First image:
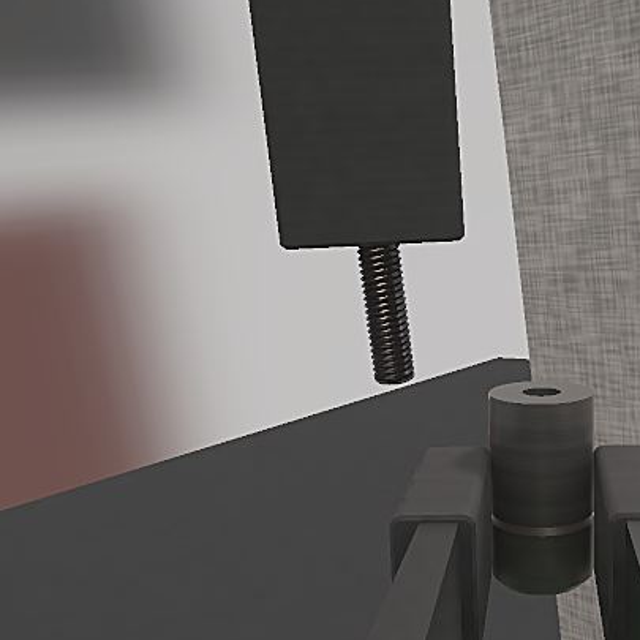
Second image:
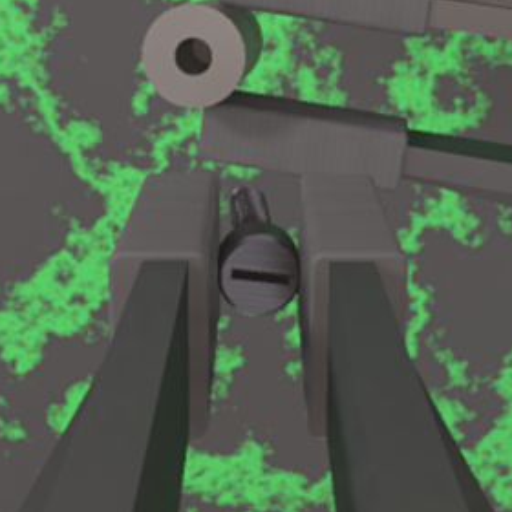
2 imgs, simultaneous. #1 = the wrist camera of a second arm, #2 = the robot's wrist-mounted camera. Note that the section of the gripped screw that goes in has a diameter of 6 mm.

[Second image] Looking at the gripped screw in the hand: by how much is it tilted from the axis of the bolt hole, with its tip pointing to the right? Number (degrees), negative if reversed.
-9.2
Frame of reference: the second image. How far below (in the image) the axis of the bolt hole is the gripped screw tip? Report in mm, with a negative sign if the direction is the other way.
23.1
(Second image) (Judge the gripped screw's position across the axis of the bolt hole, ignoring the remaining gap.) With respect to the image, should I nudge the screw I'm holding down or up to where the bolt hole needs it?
up
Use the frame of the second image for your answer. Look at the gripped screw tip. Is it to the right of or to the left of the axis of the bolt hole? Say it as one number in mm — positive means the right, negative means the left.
9.3
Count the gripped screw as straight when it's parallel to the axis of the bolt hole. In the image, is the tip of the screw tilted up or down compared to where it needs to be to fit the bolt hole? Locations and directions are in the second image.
up
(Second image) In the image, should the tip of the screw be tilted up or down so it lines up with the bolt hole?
down
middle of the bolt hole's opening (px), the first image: x=541, y=391
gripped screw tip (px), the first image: x=394, y=378
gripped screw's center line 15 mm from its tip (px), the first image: x=382, y=278
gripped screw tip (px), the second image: x=247, y=201
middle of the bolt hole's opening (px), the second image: x=193, y=56
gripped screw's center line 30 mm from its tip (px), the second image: x=258, y=268
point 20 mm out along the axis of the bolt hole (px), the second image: x=171, y=69
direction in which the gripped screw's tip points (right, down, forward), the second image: [-0.09, -0.23, 0.97]
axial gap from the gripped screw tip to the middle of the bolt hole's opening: 5.1 mm
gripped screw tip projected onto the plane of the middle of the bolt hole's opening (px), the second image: x=250, y=194
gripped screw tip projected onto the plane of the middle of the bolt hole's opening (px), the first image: x=396, y=411
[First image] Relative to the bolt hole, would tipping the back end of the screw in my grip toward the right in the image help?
Yes
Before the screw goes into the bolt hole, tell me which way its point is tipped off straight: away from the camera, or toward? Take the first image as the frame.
Away
